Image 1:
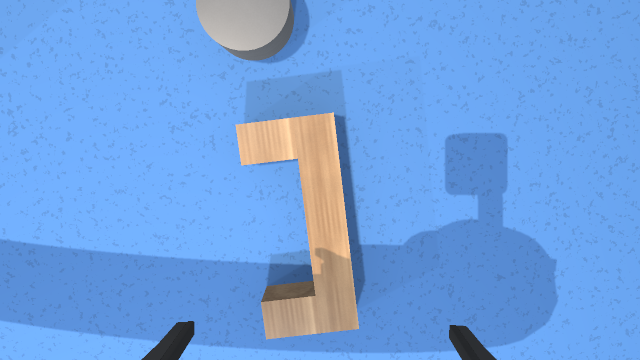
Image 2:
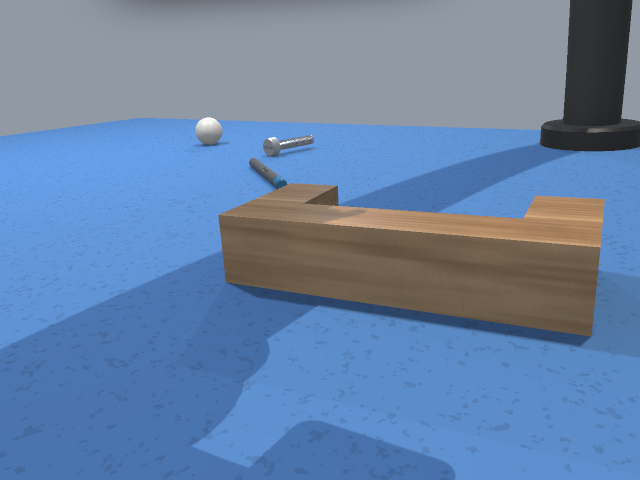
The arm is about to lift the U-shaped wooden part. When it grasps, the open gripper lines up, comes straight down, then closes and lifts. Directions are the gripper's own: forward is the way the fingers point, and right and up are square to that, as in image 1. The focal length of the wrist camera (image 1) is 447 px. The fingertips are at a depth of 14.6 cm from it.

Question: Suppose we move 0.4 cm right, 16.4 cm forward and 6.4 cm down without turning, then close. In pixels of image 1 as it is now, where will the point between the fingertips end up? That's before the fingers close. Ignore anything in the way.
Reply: (327, 312)

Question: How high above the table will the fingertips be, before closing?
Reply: 2.2 cm

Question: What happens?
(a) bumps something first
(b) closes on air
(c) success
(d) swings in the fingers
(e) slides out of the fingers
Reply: a
